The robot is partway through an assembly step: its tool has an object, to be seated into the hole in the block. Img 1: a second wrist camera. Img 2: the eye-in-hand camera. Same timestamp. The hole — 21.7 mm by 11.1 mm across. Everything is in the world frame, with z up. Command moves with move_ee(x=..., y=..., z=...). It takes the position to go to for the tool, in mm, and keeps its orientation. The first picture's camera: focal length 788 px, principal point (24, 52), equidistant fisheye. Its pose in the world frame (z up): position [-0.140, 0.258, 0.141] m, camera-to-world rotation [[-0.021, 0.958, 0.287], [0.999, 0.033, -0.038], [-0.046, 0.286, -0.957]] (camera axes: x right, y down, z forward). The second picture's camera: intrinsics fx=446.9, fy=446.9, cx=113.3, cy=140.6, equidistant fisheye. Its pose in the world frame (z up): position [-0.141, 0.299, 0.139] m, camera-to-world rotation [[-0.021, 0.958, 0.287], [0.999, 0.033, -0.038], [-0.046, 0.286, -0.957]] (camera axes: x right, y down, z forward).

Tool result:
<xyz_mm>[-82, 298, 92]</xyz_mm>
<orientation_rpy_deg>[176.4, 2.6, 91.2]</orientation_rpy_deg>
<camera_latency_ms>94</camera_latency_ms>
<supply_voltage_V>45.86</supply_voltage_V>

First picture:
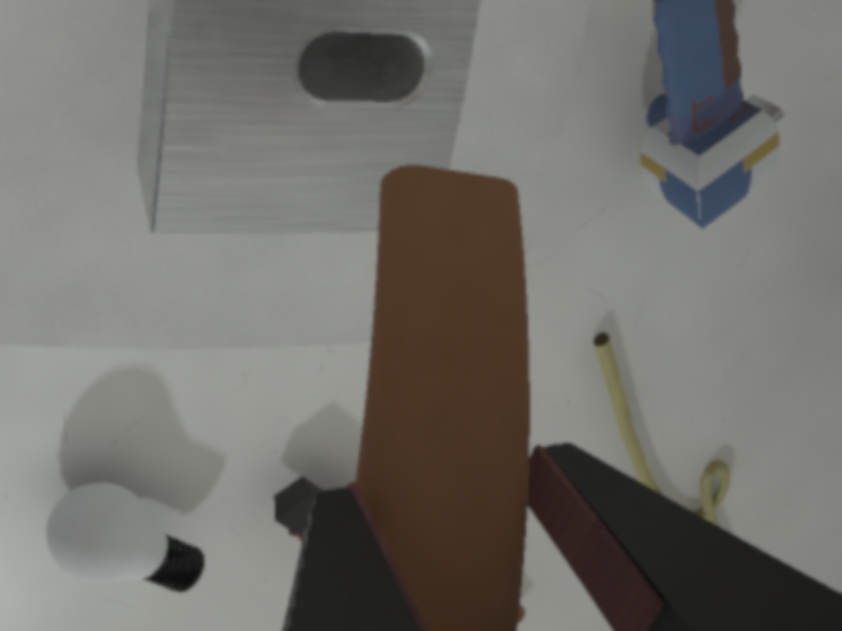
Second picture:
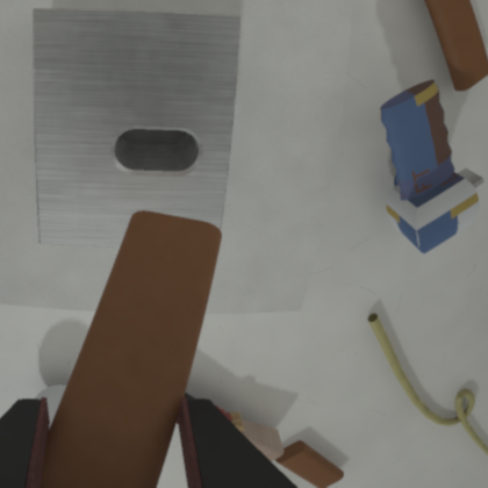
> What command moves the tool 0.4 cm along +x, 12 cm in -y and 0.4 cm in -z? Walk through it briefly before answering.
Now at [-82, 298, 92]
Move by [4, -120, -4]
x: -82 + 4 = -78
y: 298 - 120 = 178
z: 92 - 4 = 88
So: move_ee(x=-78, y=178, z=88)
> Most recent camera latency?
94 ms
